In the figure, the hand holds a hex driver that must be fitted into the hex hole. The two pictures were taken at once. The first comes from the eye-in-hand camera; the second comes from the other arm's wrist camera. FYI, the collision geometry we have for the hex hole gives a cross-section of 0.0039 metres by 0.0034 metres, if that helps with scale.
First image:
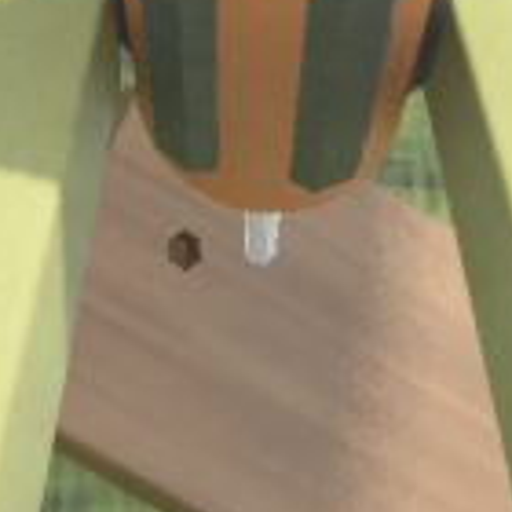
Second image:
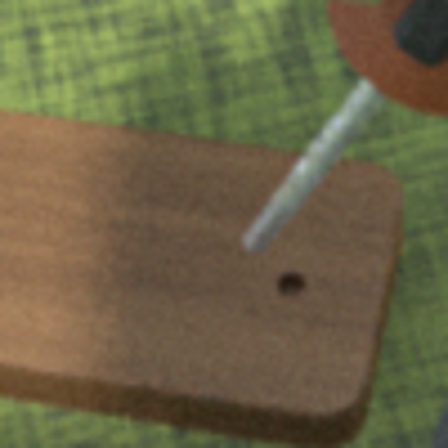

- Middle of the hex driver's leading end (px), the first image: [259, 249]
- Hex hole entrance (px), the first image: [185, 250]
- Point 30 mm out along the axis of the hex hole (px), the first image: [319, 209]
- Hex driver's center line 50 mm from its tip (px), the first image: [272, 49]
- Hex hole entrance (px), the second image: [291, 284]
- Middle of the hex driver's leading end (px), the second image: [254, 243]
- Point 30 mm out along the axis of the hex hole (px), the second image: [276, 139]
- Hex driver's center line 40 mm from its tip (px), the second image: [400, 56]
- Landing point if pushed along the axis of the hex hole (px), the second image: [260, 285]
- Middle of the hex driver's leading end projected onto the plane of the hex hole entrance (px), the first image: [219, 260]
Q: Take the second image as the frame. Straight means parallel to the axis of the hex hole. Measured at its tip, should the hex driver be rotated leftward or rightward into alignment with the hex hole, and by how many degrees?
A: Rightward, 24°
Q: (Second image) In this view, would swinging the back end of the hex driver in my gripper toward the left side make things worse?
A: No
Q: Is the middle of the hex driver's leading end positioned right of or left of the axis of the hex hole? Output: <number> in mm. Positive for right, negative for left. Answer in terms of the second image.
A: -3.9
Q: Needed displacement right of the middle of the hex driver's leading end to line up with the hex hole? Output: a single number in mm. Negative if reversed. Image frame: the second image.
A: 3.9
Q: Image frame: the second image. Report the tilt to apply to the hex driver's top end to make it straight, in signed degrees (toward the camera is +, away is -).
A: -6°
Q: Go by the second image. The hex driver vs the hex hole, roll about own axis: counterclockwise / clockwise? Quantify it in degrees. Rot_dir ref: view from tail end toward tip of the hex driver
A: Hard to tell from this view: somewhere between 14 deg clockwise and 16 deg counterclockwise. A closer look or another angle would help.
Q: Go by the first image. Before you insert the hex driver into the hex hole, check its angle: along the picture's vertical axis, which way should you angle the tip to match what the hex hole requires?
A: Up
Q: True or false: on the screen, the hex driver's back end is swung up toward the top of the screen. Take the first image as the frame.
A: True
